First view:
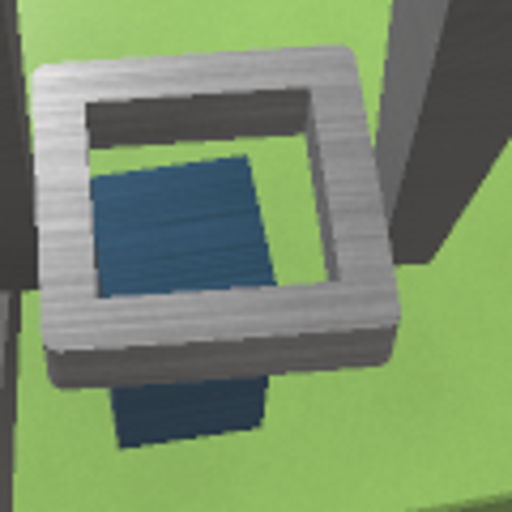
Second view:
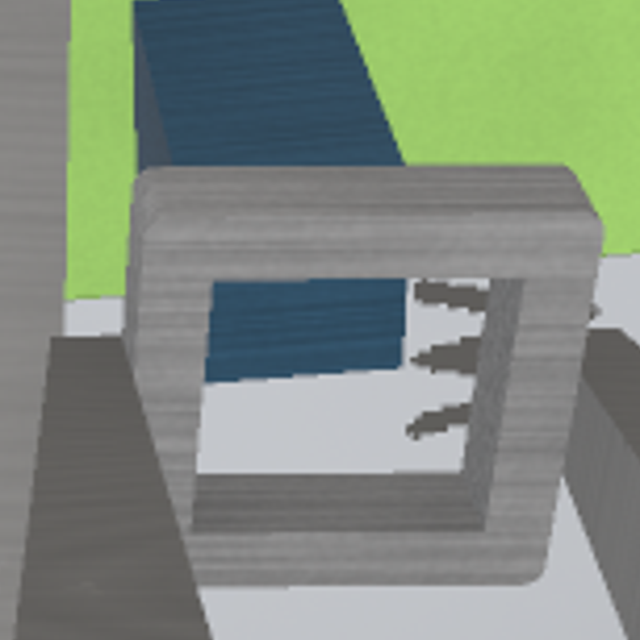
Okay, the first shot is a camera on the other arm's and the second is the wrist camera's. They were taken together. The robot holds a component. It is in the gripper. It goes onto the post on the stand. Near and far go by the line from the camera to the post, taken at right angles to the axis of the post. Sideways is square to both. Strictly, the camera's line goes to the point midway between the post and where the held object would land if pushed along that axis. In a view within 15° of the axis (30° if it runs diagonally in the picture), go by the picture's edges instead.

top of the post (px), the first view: (180, 237)
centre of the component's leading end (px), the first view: (207, 234)
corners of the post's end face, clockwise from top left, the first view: (85, 177), (247, 154), (280, 299), (109, 324)
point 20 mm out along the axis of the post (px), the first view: (182, 124)
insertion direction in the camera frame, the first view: [0.04, 0.52, 0.85]
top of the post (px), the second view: (294, 286)
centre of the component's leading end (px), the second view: (333, 352)
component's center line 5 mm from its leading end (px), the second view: (345, 389)
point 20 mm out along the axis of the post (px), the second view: (343, 446)
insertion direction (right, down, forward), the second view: [0.00, -0.57, 0.82]
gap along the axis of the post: 5.0 mm
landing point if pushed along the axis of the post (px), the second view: (321, 315)
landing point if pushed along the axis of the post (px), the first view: (206, 259)

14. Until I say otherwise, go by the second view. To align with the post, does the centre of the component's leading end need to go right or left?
left

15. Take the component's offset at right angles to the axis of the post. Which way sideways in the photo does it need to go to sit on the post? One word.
left

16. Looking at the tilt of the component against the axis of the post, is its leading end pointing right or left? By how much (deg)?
1° left

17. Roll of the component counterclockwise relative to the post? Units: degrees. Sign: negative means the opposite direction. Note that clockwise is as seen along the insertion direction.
-5

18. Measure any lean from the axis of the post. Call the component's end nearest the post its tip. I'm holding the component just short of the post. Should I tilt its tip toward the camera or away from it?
Toward the camera.

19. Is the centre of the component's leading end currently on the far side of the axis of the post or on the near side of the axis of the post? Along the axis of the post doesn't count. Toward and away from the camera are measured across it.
far side

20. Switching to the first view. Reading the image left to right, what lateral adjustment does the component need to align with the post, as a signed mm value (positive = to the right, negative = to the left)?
-2.5 mm

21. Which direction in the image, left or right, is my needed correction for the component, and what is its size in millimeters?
Left, 2.5 mm

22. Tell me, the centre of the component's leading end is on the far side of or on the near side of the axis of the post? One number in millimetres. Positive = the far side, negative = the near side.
-2.3

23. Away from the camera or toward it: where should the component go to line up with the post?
Away from it
